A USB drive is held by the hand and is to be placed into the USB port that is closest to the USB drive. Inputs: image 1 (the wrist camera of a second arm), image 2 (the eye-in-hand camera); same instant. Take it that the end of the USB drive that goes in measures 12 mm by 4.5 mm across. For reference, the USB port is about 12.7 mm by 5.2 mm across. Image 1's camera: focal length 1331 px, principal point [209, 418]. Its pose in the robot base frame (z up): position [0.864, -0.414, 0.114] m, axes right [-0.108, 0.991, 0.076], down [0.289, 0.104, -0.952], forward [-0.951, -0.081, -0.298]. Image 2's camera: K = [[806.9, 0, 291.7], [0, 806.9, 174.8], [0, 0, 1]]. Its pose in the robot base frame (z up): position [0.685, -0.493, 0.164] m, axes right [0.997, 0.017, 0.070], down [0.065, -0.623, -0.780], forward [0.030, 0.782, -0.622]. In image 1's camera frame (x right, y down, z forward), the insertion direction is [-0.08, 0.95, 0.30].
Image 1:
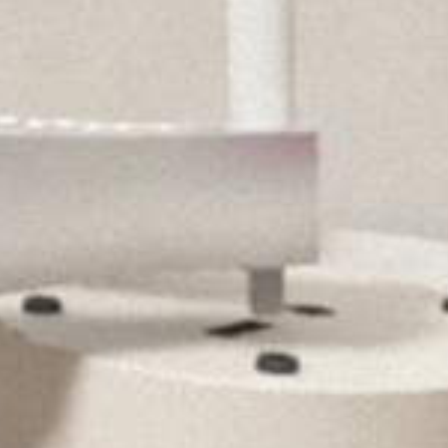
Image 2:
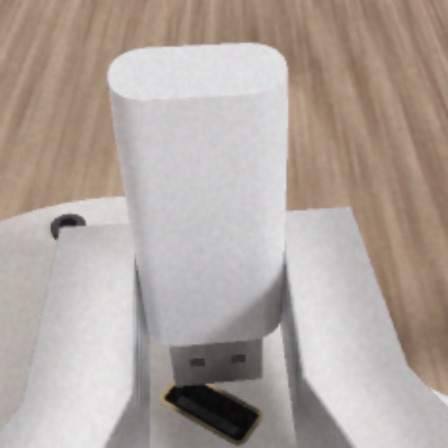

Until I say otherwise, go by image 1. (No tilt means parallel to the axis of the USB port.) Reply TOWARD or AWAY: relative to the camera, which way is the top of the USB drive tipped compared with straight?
AWAY
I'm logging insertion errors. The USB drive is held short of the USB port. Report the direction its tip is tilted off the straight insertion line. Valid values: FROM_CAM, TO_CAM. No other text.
TO_CAM
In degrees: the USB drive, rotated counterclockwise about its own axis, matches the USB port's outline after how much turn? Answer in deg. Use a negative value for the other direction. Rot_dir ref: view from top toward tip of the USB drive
-38
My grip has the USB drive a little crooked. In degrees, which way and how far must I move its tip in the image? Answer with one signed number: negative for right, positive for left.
6°
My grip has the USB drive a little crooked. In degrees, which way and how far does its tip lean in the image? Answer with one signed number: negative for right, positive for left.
-6°
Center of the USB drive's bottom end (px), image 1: [265, 307]
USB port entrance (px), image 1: [238, 329]
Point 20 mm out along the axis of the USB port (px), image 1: [250, 188]
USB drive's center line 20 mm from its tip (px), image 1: [263, 163]
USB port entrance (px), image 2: [211, 407]
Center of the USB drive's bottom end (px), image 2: [218, 369]
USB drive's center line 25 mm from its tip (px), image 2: [210, 251]
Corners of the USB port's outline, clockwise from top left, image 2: [184, 373], [260, 414], [239, 443], [162, 399]
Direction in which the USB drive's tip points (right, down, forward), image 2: [-0.03, 0.71, 0.70]
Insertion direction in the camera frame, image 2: [-0.07, 0.78, 0.62]
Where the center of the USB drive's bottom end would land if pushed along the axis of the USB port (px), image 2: [218, 385]
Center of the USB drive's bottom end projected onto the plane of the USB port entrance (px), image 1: [263, 332]
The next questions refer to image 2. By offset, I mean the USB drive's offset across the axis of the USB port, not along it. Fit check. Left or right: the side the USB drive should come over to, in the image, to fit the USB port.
Left
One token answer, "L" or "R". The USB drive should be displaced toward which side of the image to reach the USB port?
L
